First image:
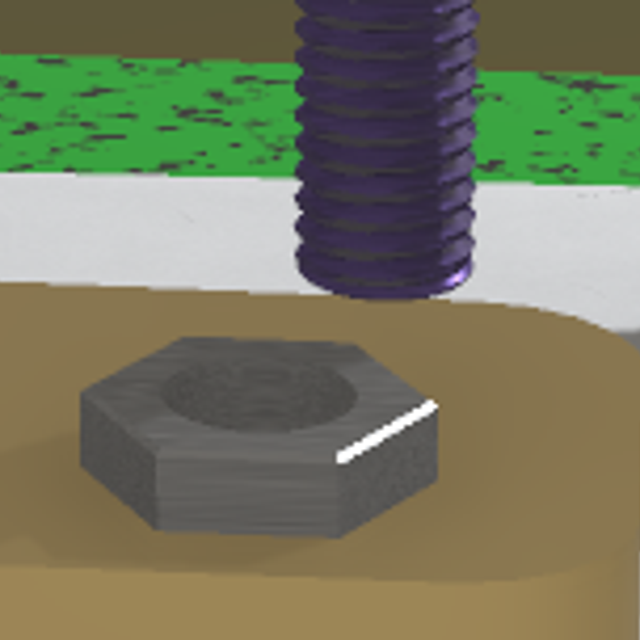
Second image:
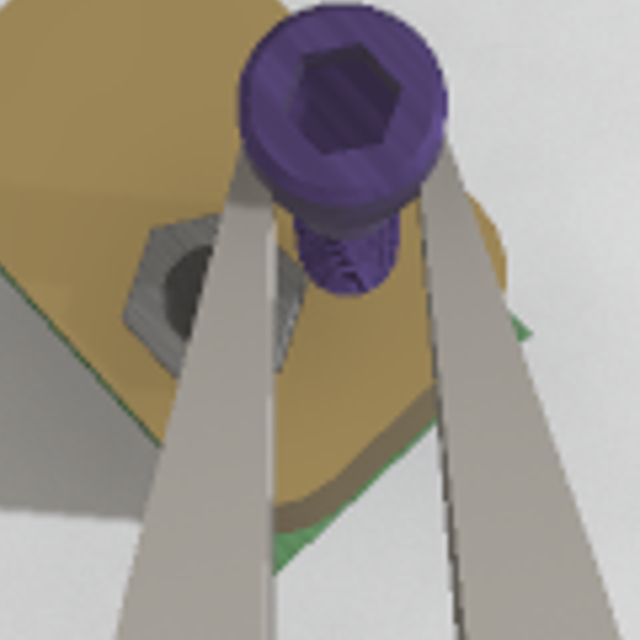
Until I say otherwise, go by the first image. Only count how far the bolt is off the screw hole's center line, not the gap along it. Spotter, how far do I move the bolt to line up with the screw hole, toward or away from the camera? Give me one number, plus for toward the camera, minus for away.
+14.7 mm
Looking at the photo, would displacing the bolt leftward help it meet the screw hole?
Yes
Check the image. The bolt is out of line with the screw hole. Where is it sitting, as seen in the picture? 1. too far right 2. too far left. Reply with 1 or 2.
1
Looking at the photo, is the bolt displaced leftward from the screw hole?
No
